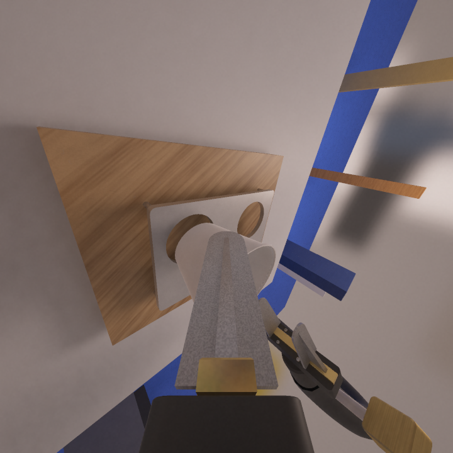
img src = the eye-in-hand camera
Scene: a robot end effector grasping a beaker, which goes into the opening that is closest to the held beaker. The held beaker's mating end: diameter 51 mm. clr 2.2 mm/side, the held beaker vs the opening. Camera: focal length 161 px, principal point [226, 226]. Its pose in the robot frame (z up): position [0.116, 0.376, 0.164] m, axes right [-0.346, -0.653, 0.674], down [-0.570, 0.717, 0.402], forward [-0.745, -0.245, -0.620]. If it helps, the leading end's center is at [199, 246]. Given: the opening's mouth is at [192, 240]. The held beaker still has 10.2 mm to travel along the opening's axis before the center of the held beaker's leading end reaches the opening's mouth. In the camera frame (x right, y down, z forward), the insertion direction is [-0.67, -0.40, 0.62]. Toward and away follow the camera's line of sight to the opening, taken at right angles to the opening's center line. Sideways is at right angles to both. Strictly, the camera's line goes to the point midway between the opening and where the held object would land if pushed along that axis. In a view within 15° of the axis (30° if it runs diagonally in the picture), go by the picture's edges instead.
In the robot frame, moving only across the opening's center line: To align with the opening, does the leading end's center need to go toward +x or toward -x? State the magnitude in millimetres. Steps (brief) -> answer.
Move toward the bottom of the picture ≈ -0.5 mm, along [-0.06, 1.00, 0.00]
Move further from the camera ≈ -2.4 mm, along [-1.00, -0.06, 0.00]
x: -0.5 × -0.06 + -2.4 × -1.0 = 2.4 mm
Final answer: +x, 2.4 mm
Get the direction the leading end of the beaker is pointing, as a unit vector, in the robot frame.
[0.03, -0.04, -1.00]
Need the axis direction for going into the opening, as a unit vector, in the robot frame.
[0.00, 0.00, -1.00]
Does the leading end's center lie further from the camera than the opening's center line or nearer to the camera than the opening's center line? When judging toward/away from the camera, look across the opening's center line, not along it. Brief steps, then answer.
Leading end at [199, 246], opening at [192, 240]
Gap along the axis ≈ 10.2 mm
Pushed straight in, it lands at [193, 241]
Its miss has a component of 1.7 px further from the camera
Scale that way ≈ 0.71 px/mm
Offset = 1.7 / 0.71 = 2.4 mm
Final answer: further
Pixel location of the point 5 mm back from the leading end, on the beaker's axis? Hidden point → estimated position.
[202, 249]
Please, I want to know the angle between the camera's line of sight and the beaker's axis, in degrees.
50 degrees
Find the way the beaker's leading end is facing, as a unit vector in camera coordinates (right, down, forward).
[-0.65, -0.45, 0.61]
